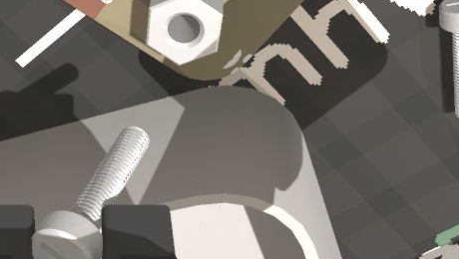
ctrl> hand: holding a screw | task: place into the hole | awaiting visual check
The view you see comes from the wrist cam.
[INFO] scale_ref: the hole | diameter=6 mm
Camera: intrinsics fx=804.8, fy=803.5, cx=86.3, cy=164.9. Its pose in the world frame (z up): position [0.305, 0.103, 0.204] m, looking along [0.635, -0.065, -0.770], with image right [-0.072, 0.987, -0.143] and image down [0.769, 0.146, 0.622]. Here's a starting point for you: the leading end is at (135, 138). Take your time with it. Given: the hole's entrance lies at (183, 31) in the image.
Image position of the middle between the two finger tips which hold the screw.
(68, 221)
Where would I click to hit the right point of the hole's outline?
(199, 32)
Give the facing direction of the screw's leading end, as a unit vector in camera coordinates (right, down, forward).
[0.40, -0.59, 0.71]
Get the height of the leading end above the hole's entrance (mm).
29.7 mm
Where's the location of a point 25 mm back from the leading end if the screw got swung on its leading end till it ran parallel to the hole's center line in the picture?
(117, 248)
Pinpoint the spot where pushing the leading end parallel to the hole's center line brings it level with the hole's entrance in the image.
(150, 43)
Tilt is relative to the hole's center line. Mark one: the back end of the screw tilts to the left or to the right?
left
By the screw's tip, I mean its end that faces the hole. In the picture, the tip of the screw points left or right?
right
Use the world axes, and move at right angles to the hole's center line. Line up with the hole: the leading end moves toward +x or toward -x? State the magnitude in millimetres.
-x, 3.5 mm
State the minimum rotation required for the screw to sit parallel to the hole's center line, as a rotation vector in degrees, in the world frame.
[-15, -2, 0]
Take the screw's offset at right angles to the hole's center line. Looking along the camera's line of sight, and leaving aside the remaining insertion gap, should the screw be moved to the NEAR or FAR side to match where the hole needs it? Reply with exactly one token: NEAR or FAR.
NEAR
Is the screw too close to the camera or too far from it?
Too far
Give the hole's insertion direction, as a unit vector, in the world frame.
[0.00, 0.00, -1.00]
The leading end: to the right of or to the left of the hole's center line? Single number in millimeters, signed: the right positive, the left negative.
-5.7
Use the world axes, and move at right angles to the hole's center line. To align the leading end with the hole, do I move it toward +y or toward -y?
+y
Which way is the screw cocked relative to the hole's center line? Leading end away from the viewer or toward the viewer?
toward
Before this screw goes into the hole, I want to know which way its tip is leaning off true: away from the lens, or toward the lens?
Toward the lens
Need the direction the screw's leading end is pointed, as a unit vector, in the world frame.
[-0.03, 0.26, -0.97]
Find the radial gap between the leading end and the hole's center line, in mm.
6.6 mm
